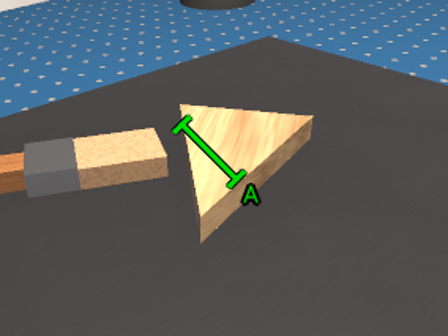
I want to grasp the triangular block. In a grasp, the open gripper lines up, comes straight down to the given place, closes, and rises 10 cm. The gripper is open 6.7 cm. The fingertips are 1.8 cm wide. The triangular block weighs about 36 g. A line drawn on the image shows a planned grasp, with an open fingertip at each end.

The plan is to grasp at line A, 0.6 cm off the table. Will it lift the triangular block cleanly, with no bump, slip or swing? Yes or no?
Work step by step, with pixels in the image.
Open fingertips: [182, 124] and [236, 179]
Way in: a finger hits the triangular block at [254, 162].
Answer: No
